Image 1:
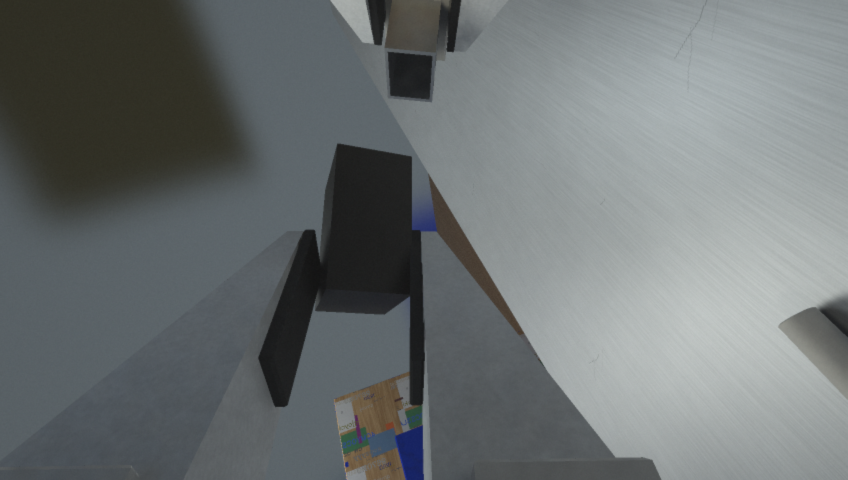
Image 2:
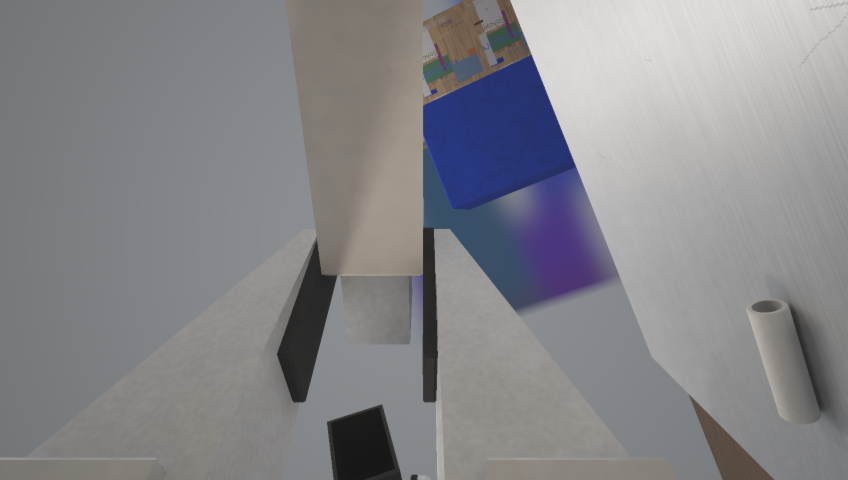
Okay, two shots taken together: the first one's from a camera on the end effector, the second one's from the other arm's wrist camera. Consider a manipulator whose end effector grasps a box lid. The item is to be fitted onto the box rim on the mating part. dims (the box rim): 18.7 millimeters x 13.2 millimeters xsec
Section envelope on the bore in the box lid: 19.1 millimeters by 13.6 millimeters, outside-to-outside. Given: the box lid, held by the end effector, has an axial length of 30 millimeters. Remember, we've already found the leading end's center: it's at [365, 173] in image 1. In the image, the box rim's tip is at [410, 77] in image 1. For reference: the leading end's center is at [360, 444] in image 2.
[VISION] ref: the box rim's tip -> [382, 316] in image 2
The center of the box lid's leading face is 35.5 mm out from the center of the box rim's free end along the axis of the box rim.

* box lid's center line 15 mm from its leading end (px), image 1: [362, 234]
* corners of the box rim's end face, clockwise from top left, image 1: [384, 47], [435, 52], [432, 102], [387, 98]
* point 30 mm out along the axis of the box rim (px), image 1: [397, 171]
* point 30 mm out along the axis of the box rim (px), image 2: [388, 407]
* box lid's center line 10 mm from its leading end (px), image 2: [367, 468]
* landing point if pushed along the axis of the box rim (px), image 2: [349, 336]
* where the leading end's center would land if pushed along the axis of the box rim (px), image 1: [384, 55]

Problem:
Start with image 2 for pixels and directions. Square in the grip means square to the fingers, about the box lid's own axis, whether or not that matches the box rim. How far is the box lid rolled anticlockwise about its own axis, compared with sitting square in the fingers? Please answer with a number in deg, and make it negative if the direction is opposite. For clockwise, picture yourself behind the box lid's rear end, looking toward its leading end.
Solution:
-17

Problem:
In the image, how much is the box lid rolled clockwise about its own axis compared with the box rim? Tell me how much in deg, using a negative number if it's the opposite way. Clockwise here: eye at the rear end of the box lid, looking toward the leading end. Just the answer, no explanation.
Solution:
+17

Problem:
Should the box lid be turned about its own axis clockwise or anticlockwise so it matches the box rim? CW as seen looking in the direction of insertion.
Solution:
anticlockwise

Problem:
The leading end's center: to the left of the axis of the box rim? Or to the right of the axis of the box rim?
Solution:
left

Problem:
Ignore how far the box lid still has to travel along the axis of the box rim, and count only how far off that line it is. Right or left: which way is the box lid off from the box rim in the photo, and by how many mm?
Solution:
Left, 7.7 mm

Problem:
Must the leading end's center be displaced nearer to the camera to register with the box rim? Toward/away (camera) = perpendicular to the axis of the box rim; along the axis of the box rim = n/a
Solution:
no

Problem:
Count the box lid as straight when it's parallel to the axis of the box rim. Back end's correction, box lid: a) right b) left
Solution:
b

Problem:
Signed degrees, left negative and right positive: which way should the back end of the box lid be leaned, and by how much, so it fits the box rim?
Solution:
-6°

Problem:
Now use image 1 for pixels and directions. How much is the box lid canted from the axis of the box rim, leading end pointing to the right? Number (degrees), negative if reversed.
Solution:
-6

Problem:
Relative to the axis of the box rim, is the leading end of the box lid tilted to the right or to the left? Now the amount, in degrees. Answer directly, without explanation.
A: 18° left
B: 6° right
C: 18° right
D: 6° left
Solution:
D
